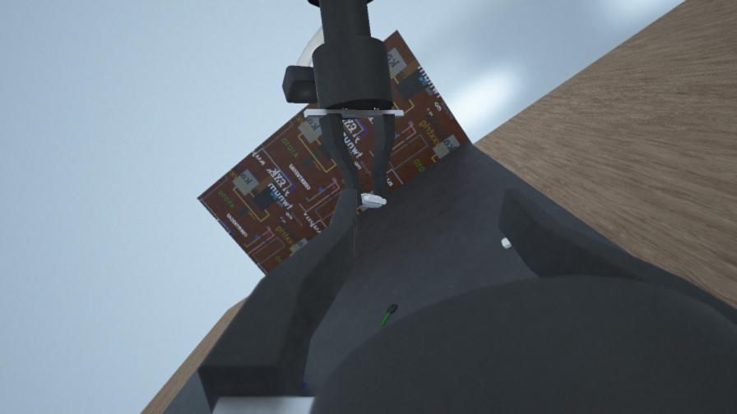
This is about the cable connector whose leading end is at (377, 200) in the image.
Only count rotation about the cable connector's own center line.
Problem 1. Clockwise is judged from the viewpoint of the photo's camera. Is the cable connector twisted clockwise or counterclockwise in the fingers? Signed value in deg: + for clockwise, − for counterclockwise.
17
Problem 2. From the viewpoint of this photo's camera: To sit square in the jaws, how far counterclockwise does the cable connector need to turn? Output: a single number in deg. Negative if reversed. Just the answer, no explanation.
17
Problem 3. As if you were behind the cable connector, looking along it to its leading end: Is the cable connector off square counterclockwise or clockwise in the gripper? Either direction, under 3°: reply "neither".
Counterclockwise
